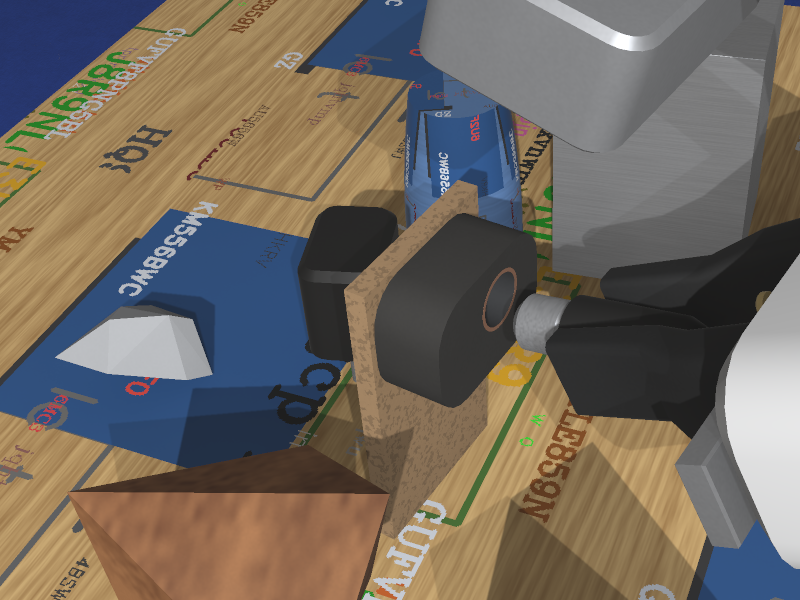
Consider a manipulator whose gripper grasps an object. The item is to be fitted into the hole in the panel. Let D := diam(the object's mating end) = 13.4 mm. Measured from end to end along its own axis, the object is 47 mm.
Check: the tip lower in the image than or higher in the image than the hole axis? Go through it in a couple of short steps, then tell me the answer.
Tip at (524, 320), hole at (500, 299)
Gap along the axis ≈ 8.9 mm
Pushed straight in, it lands at (491, 308)
Its miss has a component of 11.1 px down in the image
Scale that way ≈ 4.21 px/mm
Offset = 11.1 / 4.21 = 2.6 mm
Final answer: Lower
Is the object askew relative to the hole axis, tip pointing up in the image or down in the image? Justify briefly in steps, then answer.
Tip at (524, 320)
10 mm back along its center line: (561, 328)
If it were straight, that would be at (562, 334)
The difference has a component of 5.1 px up in the image
At about 4.37 px/mm, that's 5.1 / 4.37 = 1.2 mm
Its tail end leans asin(1.2 / 10) = 7° that way, so its tip points down in the image
Final answer: Down
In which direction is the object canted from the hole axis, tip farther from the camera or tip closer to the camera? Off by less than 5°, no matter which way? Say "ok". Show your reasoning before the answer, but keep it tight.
Tip at (524, 320)
10 mm back along its center line: (561, 328)
If it were straight, that would be at (562, 334)
The difference has a component of 2.4 px closer to the camera
At about 1.52 px/mm, that's 2.4 / 1.52 = 1.6 mm
Its tail end leans asin(1.6 / 10) = 9° that way, so its tip points farther from the camera
Final answer: Farther
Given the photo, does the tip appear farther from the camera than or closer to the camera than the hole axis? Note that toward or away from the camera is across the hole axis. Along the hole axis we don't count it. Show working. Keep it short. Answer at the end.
Tip at (524, 320), hole at (500, 299)
Gap along the axis ≈ 8.9 mm
Pushed straight in, it lands at (491, 308)
Its miss has a component of 5.2 px closer to the camera
Scale that way ≈ 1.68 px/mm
Offset = 5.2 / 1.68 = 3.1 mm
Final answer: Closer
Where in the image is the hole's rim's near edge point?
(488, 295)
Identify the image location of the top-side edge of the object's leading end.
(529, 300)
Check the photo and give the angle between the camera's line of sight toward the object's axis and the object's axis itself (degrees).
59°
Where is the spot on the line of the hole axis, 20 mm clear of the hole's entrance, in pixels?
(575, 326)
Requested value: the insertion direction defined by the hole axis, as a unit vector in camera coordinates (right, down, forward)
[-0.83, -0.31, 0.47]
